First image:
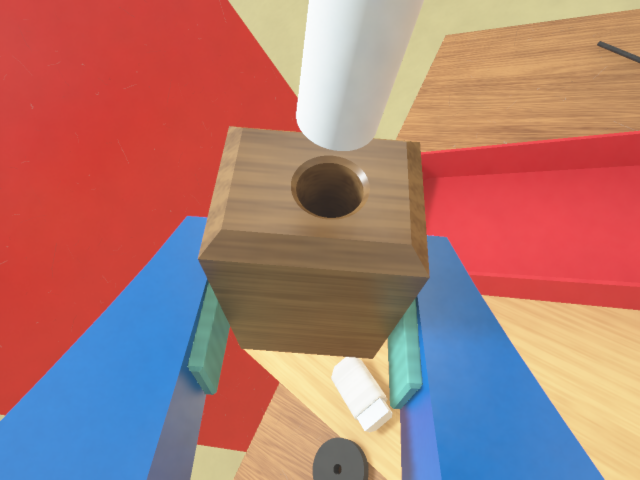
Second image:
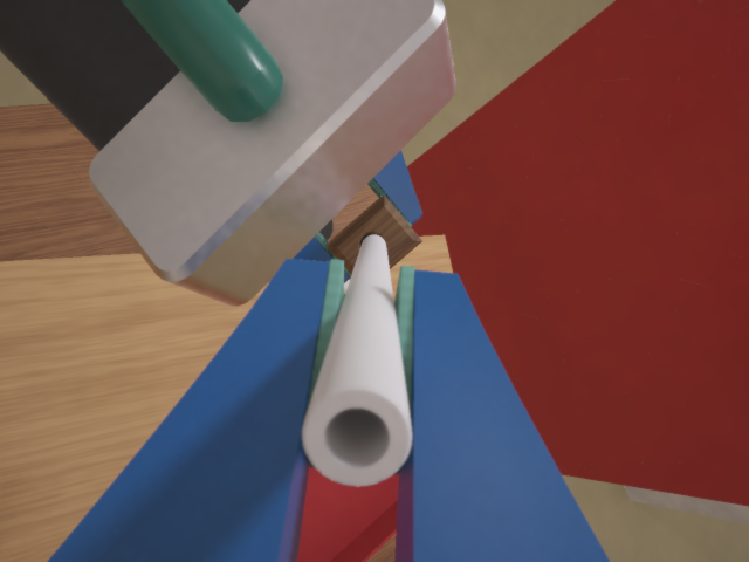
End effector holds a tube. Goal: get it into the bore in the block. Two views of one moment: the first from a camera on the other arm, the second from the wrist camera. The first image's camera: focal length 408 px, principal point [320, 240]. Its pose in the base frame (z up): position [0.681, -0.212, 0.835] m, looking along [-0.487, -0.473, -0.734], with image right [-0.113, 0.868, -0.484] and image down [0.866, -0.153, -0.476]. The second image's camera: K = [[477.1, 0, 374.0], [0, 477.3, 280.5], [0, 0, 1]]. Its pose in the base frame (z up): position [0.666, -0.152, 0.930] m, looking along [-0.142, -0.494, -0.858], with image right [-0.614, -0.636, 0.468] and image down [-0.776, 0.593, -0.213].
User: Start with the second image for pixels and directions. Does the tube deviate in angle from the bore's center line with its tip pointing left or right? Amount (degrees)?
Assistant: right, 4.0°
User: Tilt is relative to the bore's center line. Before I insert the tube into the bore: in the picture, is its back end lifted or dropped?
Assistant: Dropped
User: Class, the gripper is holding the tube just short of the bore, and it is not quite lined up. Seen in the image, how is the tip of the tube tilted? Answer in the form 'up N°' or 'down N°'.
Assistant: up 3.0°
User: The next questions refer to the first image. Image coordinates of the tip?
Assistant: [337, 119]
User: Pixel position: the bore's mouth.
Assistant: [330, 186]
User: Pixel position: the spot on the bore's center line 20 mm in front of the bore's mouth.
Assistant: [351, 6]
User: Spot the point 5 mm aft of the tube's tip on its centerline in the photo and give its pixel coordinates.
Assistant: [348, 72]
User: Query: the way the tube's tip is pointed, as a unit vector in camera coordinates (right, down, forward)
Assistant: [-0.13, 0.47, 0.87]
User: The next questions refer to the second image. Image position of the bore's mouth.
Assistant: [371, 245]
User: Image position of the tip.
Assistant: [373, 247]
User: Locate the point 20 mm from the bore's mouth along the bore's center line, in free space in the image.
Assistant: [376, 249]
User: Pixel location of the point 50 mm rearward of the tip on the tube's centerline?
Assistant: [371, 277]
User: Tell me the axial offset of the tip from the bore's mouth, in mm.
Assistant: 9.9 mm
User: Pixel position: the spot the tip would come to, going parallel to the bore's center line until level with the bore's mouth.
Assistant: [371, 245]
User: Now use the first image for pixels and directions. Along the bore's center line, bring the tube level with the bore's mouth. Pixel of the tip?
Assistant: [329, 186]
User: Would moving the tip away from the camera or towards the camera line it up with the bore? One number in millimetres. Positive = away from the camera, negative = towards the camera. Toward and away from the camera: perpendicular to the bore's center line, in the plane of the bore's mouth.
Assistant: 0.0
